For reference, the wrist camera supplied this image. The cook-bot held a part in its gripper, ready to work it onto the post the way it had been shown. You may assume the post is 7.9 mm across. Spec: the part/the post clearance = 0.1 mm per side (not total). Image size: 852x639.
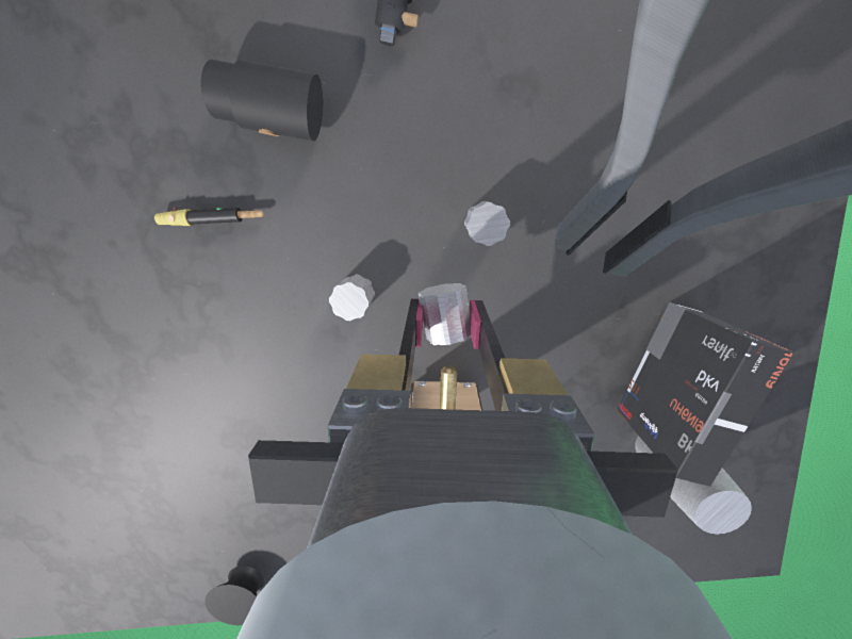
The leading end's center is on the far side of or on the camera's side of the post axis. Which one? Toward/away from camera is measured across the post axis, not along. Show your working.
Leading end at (449, 336), post at (449, 367)
Gap along the axis ≈ 13.6 mm
Pushed straight on, it lands at (448, 362)
Its miss has a component of 4.3 px away from the camera
Scale that way ≈ 0.86 px/mm
Offset = 4.3 / 0.86 = 5.0 mm
Answer: far side
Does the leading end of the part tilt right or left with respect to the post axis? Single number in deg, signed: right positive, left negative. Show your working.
Leading end at (449, 336)
20 mm back along its center line: (442, 296)
If it were straight, that would be at (451, 295)
The difference has a component of 8.6 px left
At about 2.18 px/mm, that's 8.6 / 2.18 = 3.9 mm
Its tail end leans asin(3.9 / 20) = 11° that way, so its leading end points right
Answer: 11
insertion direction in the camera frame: [-0.02, 0.95, 0.31]
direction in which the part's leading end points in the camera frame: [0.17, 0.94, 0.29]
